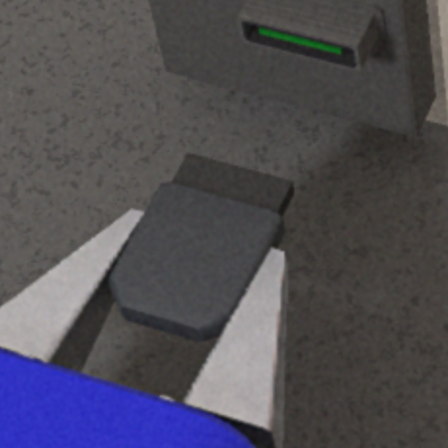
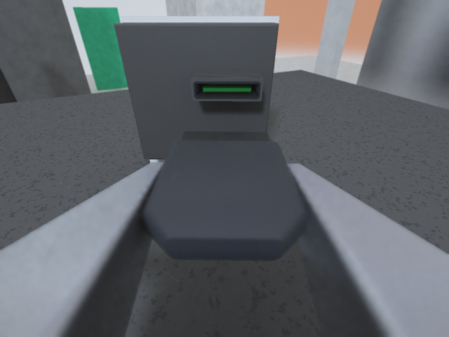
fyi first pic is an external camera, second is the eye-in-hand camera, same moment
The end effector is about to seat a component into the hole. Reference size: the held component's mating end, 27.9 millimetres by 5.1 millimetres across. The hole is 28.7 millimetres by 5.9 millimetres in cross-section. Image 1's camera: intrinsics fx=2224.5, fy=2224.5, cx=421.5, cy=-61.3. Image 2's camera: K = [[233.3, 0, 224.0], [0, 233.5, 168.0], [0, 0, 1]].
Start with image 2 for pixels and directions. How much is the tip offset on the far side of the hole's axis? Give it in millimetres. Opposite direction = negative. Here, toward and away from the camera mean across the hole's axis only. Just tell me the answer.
6.0

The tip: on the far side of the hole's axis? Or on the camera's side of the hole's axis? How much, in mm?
far side, 6.0 mm

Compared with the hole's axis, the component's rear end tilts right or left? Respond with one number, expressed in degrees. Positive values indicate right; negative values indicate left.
0

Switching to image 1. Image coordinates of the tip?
(241, 172)

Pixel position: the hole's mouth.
(298, 44)

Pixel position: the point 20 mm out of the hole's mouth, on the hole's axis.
(266, 103)

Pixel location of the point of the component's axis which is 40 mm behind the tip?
(172, 304)

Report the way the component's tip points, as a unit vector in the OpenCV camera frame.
[0.35, -0.70, 0.63]

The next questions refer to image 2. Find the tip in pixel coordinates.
(225, 138)

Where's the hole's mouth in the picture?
(226, 90)

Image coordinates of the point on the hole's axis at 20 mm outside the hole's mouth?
(226, 104)

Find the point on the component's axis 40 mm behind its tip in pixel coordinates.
(224, 225)

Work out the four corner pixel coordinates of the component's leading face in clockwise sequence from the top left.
(184, 130), (267, 131), (265, 145), (185, 144)

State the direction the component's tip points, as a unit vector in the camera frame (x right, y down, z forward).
[0.01, -0.55, 0.84]

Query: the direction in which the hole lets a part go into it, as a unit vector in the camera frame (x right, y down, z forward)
[0.02, -0.55, 0.83]

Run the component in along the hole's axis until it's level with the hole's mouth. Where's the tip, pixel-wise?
(226, 103)

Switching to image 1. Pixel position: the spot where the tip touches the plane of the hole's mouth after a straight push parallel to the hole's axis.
(300, 59)
